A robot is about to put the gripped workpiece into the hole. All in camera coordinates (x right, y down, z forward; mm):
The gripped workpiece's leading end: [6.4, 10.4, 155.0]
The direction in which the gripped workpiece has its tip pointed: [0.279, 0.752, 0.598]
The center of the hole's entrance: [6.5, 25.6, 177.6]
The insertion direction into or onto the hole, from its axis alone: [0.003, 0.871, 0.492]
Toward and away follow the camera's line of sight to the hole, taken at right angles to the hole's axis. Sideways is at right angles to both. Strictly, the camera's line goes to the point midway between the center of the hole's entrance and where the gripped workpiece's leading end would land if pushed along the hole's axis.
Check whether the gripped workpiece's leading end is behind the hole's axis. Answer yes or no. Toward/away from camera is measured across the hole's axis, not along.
no
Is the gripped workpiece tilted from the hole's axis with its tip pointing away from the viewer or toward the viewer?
away
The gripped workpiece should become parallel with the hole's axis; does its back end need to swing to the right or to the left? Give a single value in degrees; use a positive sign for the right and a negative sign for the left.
15.6
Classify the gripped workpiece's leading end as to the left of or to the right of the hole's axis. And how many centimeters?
0.1 cm right
